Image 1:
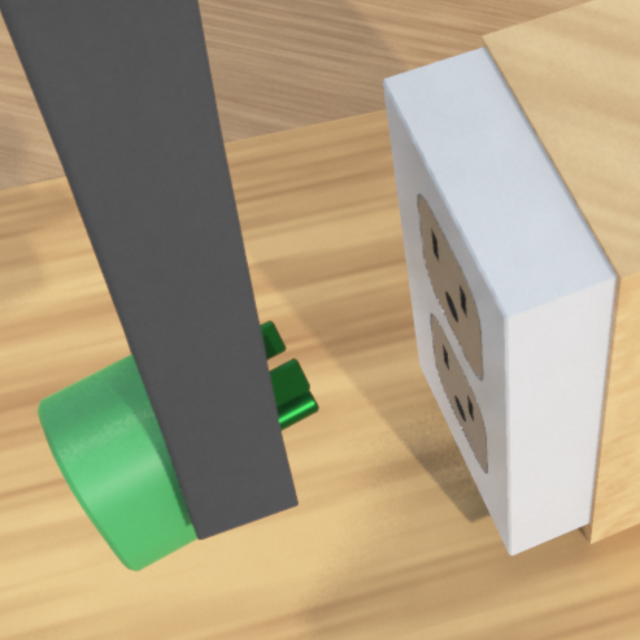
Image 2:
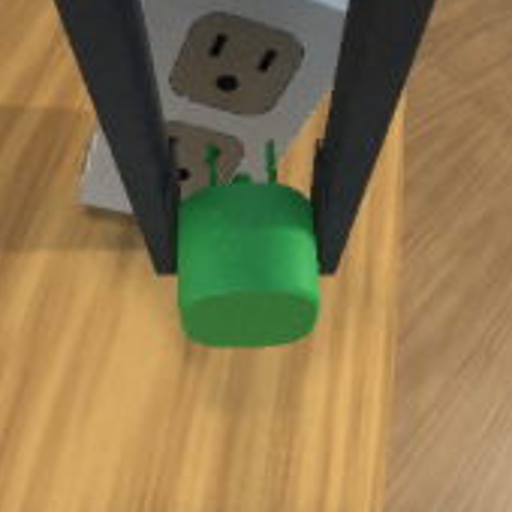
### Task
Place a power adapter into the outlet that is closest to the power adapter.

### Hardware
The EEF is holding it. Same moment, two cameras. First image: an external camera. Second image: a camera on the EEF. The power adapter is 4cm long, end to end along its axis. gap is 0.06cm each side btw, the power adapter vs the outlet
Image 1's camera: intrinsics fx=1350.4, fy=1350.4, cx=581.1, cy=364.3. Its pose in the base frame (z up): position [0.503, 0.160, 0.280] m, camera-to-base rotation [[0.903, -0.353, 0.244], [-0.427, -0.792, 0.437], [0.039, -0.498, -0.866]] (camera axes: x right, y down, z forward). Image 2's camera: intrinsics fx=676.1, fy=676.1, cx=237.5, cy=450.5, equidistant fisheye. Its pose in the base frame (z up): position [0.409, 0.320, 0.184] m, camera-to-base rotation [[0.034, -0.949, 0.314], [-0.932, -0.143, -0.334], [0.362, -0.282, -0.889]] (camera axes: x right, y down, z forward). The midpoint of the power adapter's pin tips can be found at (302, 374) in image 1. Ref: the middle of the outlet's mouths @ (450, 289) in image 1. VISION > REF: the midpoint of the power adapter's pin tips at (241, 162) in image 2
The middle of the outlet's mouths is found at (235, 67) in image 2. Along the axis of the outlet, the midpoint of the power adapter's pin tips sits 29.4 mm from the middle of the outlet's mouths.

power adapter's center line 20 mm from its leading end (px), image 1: (196, 430)
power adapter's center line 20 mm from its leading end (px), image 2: (245, 236)
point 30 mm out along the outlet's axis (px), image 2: (230, 150)
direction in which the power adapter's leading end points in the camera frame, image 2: [-0.04, -0.98, 0.21]
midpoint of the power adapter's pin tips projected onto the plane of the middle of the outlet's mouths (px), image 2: (244, 80)
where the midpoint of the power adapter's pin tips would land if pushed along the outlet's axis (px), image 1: (459, 316)
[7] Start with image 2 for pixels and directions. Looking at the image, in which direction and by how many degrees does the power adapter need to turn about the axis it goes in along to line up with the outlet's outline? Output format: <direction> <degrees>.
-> clockwise 22
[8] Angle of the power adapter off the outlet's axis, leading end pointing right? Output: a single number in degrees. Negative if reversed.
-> -5
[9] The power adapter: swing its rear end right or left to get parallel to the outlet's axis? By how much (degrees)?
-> 5° left
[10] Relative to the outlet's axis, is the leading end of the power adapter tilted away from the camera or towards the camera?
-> towards
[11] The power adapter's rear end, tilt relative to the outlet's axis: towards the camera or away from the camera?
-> away
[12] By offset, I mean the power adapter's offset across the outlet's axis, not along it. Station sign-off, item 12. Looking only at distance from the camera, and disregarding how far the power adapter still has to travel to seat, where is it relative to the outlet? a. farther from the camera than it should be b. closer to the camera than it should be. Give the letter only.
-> a
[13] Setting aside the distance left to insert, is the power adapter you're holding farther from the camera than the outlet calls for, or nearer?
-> Farther
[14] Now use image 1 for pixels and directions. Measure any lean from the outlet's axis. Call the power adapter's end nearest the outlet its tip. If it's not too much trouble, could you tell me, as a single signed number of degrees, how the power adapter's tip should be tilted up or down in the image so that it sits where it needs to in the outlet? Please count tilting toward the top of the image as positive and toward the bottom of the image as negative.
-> -8°
